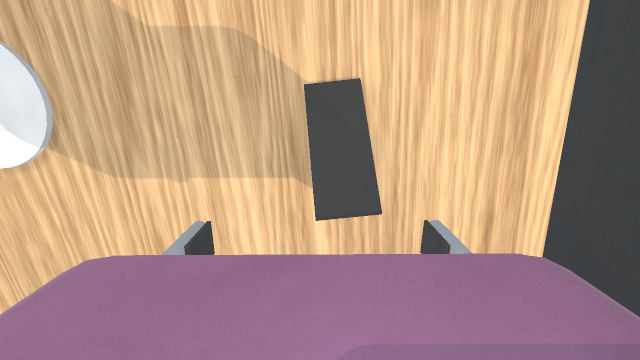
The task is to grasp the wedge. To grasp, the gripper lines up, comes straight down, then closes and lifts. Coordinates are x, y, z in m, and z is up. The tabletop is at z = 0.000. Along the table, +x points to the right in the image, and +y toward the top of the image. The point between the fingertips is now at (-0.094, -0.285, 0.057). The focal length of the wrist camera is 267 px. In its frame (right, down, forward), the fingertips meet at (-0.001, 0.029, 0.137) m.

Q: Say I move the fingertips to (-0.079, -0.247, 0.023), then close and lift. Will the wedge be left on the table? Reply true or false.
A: false

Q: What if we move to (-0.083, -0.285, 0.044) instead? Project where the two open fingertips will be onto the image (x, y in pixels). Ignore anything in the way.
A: (241, 225) and (431, 224)

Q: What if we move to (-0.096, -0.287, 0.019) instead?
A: (231, 209) and (395, 209)

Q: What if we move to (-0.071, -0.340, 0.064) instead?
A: (261, 333) and (457, 331)

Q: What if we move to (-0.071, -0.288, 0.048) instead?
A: (261, 232) and (455, 231)

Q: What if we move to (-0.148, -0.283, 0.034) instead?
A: (134, 214) and (315, 214)
